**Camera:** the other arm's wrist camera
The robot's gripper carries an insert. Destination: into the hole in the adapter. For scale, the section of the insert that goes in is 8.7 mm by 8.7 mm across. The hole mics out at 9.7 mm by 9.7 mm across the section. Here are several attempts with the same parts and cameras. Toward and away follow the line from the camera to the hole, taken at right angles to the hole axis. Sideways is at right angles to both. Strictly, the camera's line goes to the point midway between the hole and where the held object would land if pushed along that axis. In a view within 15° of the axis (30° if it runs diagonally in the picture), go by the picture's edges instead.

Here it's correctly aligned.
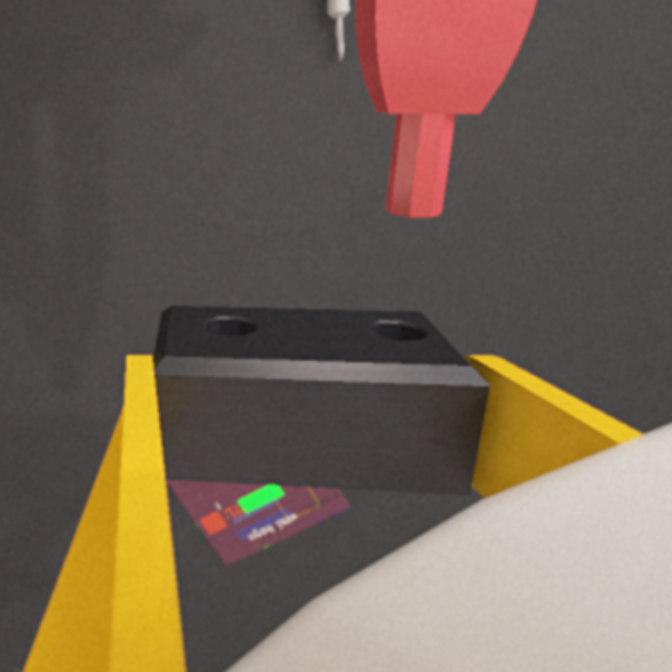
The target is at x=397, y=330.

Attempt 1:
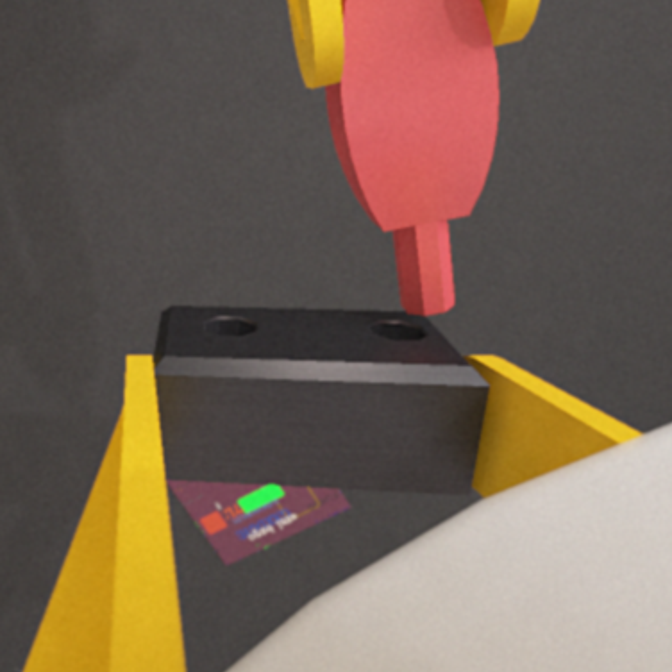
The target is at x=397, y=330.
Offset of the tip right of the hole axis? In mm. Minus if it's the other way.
4.7

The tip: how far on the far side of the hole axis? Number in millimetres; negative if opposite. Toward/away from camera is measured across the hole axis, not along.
3.2

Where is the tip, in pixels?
x=427, y=306

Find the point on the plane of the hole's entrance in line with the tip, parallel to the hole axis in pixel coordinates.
x=424, y=327

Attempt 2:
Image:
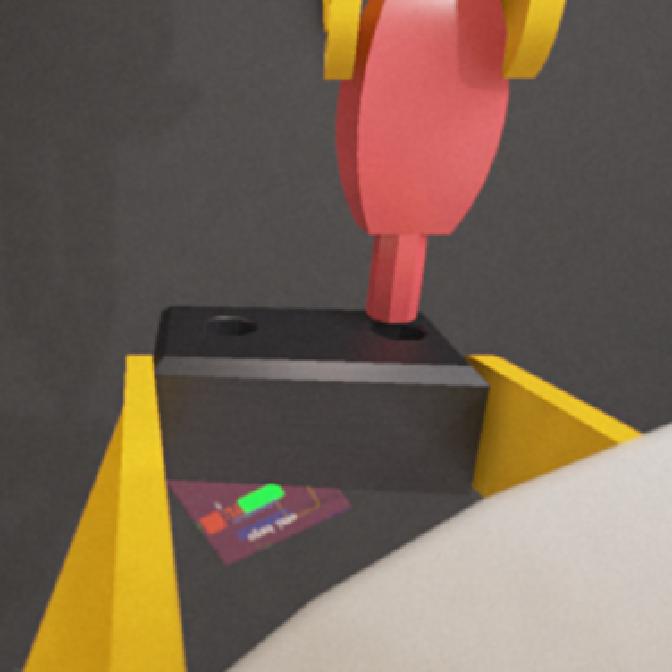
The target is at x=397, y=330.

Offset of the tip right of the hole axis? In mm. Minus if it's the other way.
-1.6

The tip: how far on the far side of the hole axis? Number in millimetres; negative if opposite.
4.7

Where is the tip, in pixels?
x=390, y=315

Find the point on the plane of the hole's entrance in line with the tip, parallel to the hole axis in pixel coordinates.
x=389, y=321

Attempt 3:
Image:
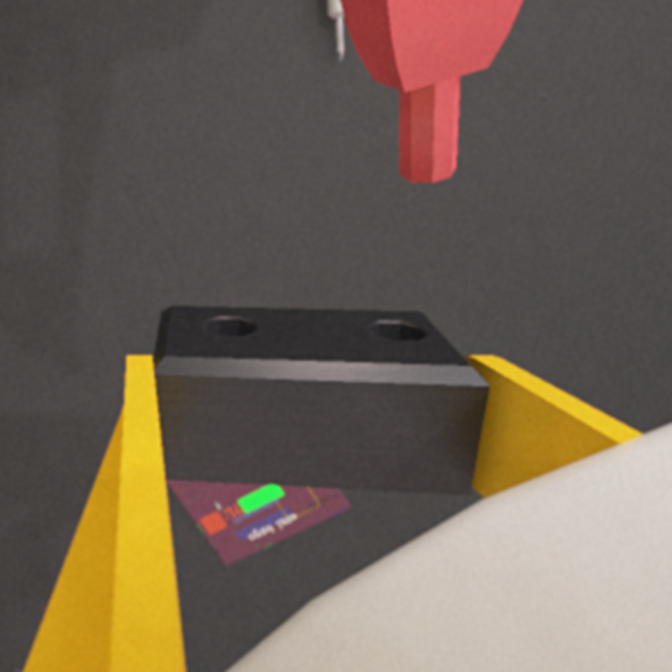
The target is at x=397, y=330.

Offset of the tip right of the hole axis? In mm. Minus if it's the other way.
1.5

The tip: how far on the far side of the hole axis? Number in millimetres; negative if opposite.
1.9

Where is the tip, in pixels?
x=427, y=172

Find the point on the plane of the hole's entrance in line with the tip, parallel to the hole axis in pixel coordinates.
x=406, y=327

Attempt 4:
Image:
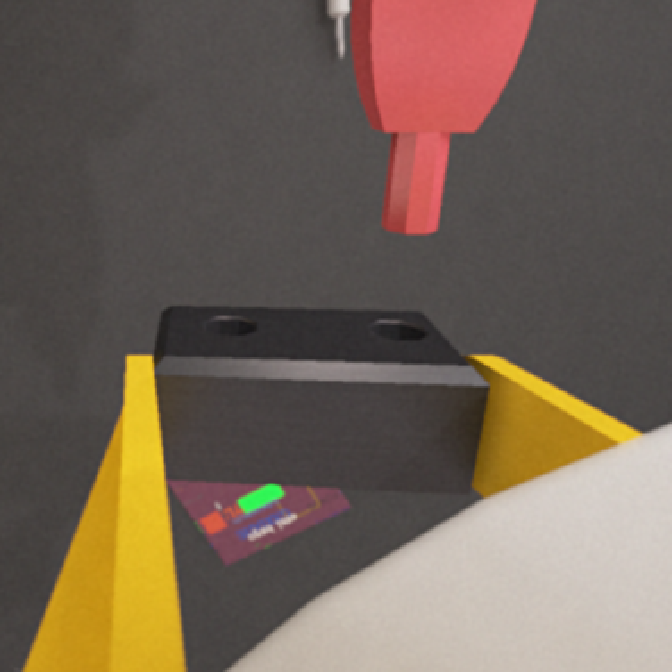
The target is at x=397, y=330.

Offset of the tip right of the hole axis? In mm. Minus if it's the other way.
-0.4

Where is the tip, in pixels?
x=408, y=228

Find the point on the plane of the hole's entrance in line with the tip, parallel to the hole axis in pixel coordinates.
x=395, y=330

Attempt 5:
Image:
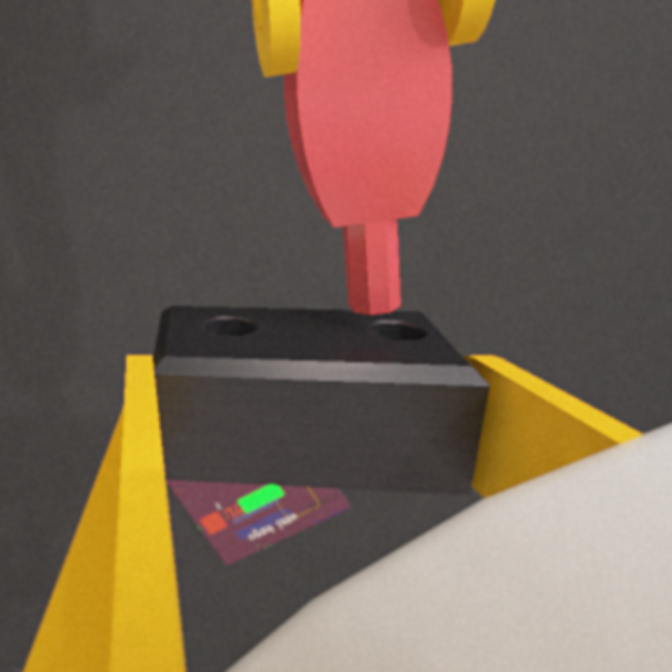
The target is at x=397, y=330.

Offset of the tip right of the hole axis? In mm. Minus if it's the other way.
-4.8

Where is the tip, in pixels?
x=373, y=306

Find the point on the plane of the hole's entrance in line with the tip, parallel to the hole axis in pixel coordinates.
x=371, y=329

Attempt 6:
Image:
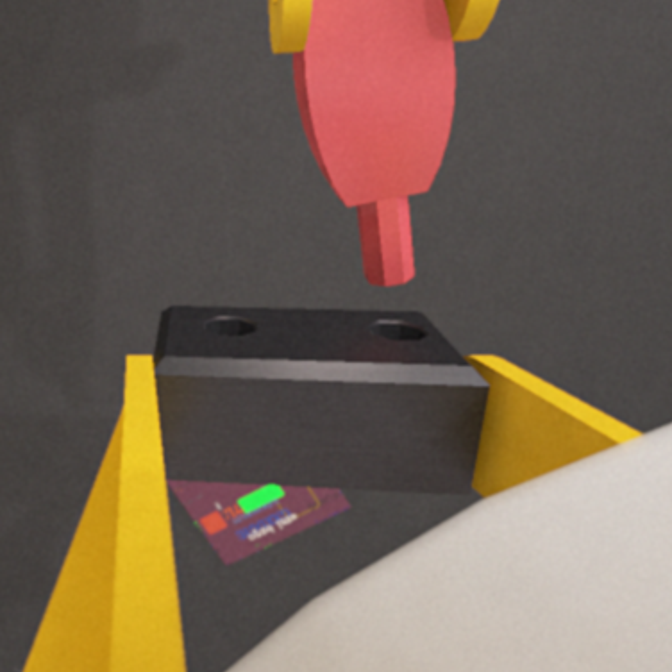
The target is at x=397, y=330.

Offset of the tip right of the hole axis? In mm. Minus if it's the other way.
-2.8

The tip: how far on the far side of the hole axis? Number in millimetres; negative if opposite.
8.6

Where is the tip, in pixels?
x=388, y=277

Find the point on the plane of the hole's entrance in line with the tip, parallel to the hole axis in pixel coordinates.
x=384, y=314

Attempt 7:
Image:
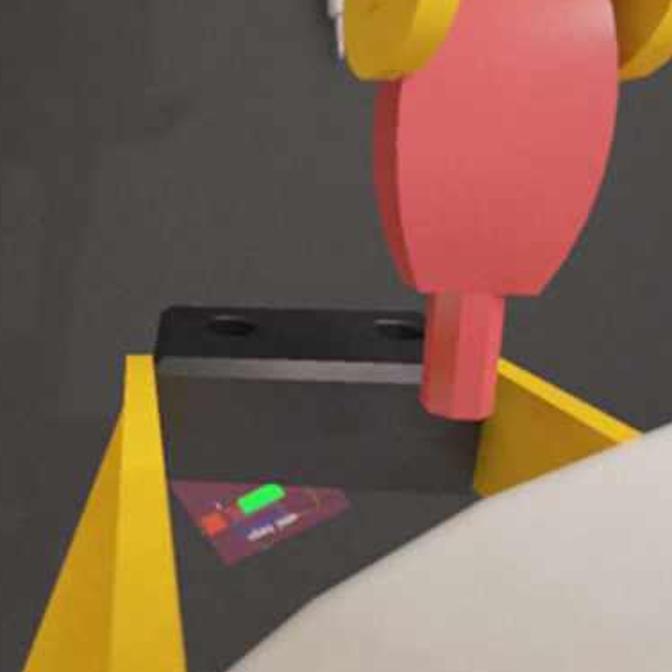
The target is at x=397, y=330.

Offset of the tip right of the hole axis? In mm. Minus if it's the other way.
10.3

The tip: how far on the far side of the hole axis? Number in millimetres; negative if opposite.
-33.3

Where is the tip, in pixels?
x=455, y=408

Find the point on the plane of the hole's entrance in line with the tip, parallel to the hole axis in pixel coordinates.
x=453, y=418
